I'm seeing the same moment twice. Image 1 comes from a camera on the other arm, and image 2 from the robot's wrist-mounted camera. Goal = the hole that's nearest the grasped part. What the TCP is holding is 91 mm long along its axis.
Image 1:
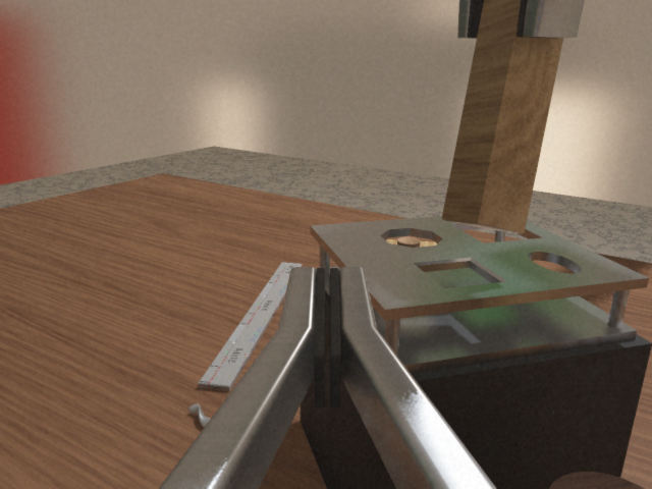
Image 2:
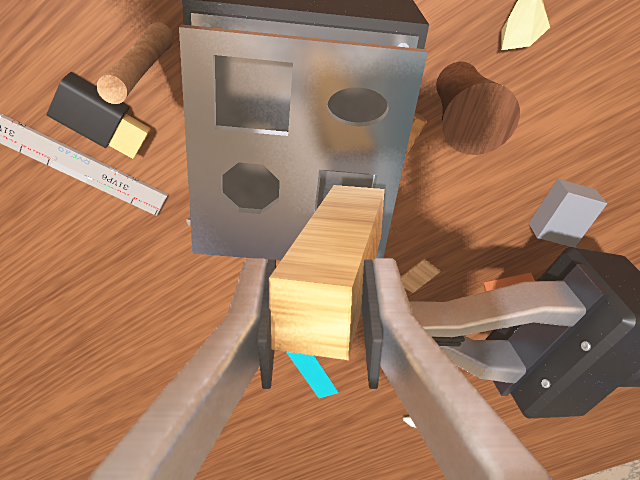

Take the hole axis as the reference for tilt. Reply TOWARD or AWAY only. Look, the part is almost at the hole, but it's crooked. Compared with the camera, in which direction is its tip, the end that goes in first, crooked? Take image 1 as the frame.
TOWARD
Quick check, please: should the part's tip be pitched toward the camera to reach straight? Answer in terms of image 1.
No
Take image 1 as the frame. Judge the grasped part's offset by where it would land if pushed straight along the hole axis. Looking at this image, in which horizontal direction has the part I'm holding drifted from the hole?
To the right.
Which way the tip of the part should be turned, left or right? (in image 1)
It should be turned to the right.
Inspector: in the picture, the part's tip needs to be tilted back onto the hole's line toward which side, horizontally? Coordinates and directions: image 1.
Right
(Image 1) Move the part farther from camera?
Yes
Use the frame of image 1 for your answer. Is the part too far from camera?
No
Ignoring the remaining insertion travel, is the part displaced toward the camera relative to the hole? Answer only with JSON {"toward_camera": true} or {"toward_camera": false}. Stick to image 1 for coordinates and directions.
{"toward_camera": true}
